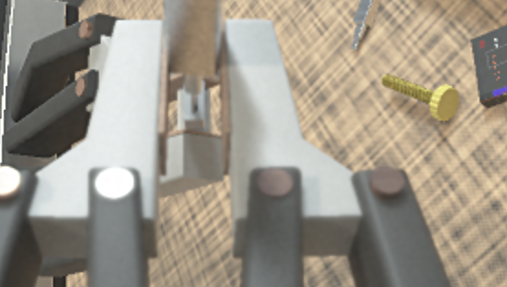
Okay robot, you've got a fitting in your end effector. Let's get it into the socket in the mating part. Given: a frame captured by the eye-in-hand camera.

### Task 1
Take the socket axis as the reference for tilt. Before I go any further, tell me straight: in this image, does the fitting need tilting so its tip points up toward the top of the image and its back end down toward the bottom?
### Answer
Yes

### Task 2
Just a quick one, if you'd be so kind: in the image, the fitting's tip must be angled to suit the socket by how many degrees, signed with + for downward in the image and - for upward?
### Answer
-18°

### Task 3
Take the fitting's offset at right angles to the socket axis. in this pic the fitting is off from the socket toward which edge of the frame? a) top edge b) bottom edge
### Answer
b

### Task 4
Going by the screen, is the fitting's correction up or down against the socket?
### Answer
The correction is up on the screen.

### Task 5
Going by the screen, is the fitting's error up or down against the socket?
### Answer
The error is down on the screen.
